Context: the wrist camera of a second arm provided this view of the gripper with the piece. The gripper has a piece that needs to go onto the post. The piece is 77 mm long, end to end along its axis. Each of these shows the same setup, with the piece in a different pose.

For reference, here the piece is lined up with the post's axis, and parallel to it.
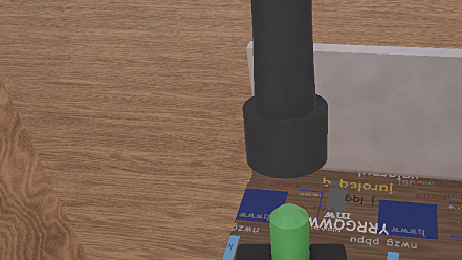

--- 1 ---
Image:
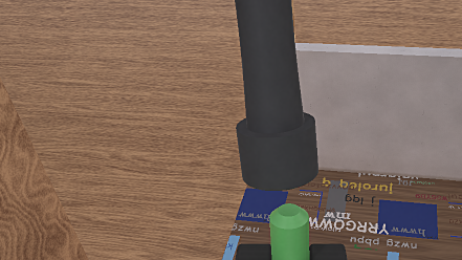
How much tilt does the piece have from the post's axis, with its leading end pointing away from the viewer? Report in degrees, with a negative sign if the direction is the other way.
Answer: -6

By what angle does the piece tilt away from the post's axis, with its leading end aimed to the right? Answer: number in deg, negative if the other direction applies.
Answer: 3
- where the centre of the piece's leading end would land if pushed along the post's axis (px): [281, 200]
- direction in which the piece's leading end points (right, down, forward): [0.08, 0.93, 0.37]

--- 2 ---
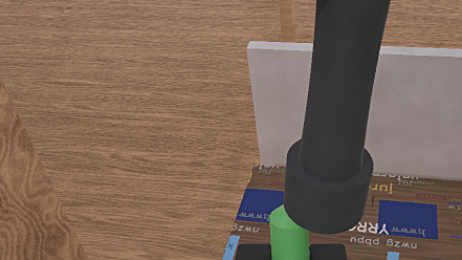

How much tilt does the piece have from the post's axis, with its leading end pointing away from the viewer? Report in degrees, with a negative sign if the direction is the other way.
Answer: 10

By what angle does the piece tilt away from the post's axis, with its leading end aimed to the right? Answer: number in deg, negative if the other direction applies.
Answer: -5
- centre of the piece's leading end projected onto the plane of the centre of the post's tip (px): [323, 223]
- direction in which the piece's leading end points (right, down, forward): [-0.06, 0.78, 0.62]
